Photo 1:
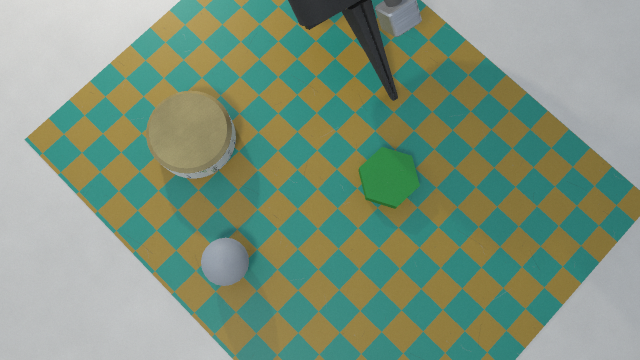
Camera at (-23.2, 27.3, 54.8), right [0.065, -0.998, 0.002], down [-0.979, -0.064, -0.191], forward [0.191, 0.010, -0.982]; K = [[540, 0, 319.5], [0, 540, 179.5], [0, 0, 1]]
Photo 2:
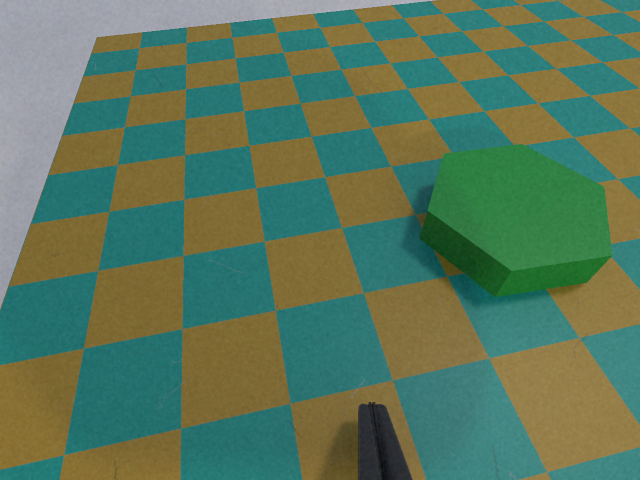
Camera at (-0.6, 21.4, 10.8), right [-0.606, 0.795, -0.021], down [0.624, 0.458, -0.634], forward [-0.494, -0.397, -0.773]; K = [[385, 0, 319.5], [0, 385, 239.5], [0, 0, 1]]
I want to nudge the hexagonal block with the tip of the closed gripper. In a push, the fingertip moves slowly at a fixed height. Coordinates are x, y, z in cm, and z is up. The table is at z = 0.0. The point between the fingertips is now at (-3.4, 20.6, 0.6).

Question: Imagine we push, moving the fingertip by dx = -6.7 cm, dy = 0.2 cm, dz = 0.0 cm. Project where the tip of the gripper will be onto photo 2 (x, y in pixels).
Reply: (485, 246)

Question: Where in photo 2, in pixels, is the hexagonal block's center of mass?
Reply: (509, 213)

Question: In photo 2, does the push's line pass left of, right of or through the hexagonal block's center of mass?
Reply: Through it

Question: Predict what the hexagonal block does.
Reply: It slides along with almost no turn.

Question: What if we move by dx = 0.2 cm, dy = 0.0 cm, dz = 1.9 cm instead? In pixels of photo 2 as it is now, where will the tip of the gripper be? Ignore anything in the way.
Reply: (373, 391)

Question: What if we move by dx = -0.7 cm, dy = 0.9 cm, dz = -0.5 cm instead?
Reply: (413, 416)

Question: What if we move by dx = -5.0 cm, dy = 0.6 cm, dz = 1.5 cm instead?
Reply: (491, 260)

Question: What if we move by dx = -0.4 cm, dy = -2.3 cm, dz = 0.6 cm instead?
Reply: (309, 340)

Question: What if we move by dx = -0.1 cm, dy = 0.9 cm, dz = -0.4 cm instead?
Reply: (403, 435)
